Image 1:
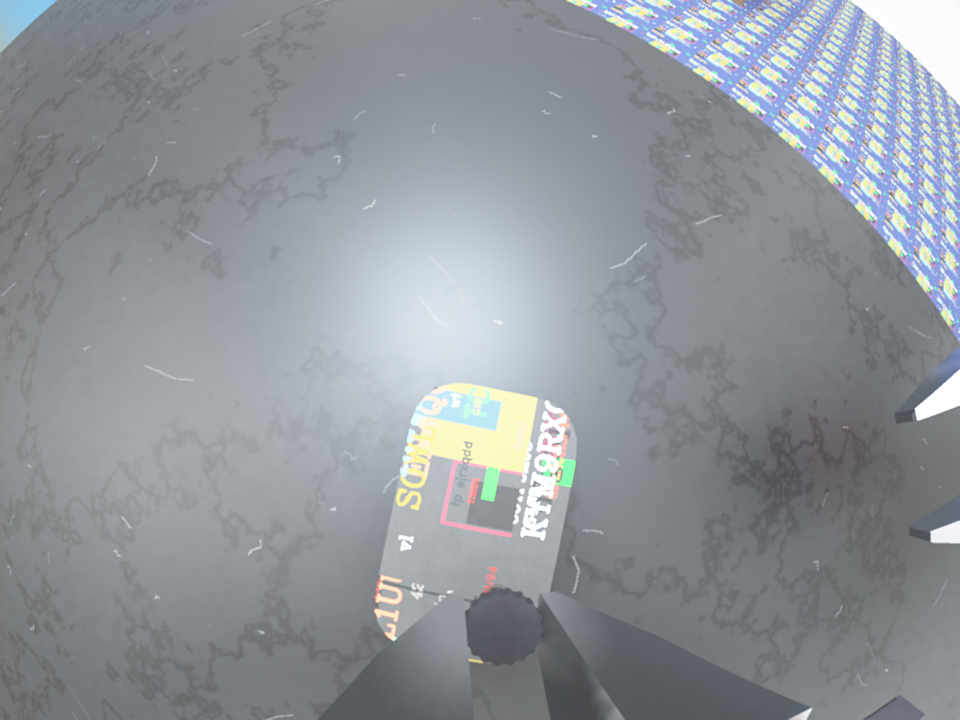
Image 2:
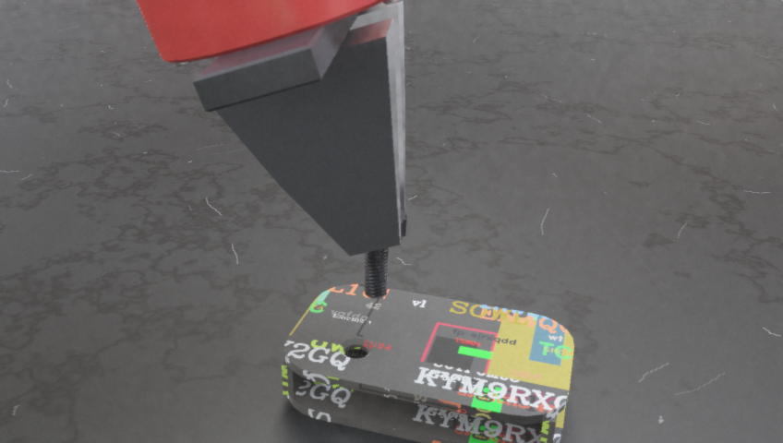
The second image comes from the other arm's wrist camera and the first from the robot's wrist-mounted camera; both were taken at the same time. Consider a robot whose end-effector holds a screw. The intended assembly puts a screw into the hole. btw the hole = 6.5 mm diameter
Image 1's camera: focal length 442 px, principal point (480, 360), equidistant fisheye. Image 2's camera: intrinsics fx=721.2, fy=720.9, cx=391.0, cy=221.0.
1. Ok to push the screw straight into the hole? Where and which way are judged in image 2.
Not yet. Shift the screw 5 mm to the left and 1 mm nearer to the camera. Then push it straight in.
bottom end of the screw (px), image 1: (497, 599)
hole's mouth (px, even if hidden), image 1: (497, 599)
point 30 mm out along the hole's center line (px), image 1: (509, 639)
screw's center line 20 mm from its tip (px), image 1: (502, 627)
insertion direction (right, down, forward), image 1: [-0.04, 0.26, 0.96]
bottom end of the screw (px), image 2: (375, 293)
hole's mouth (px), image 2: (356, 348)
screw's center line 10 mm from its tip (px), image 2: (376, 258)
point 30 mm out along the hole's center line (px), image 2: (356, 248)
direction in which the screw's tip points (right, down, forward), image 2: [-0.03, 0.91, 0.42]
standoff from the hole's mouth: 17 mm
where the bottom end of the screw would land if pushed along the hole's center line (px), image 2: (375, 346)
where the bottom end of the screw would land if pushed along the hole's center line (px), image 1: (492, 582)

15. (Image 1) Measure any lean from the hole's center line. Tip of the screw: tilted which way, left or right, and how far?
1.8° to the right
